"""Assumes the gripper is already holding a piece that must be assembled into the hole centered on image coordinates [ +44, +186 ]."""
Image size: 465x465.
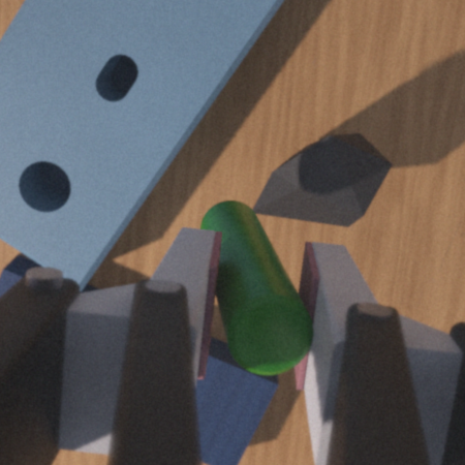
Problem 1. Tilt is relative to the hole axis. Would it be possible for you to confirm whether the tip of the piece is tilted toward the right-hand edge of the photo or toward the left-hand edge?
It is tilted toward the left-hand edge.
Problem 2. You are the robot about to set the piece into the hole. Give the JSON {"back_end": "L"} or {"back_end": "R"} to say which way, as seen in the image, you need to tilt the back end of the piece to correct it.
{"back_end": "L"}
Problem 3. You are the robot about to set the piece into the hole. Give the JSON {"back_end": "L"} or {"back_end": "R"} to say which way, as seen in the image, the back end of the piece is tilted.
{"back_end": "R"}
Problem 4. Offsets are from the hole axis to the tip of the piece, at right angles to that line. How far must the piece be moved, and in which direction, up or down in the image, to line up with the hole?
2.9 mm up
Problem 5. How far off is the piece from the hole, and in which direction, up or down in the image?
2.9 mm down
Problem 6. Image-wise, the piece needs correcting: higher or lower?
Higher
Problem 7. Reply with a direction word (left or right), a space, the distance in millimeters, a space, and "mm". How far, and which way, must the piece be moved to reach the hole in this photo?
left 49.0 mm
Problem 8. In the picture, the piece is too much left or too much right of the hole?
Too much right
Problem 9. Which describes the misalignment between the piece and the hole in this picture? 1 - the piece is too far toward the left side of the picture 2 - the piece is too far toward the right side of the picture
2
